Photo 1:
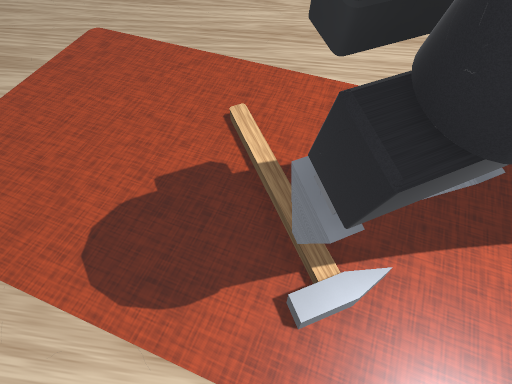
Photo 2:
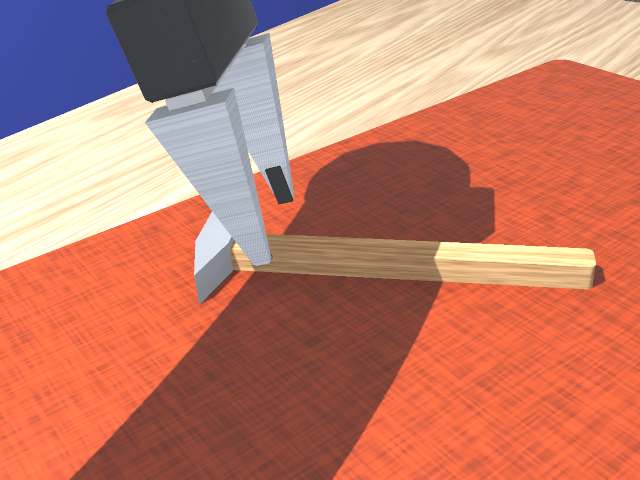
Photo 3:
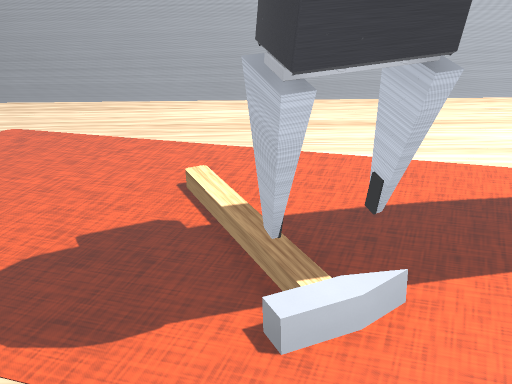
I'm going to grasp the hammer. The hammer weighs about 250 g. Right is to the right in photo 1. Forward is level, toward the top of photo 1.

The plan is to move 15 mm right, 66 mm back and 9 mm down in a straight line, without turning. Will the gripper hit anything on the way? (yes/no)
no
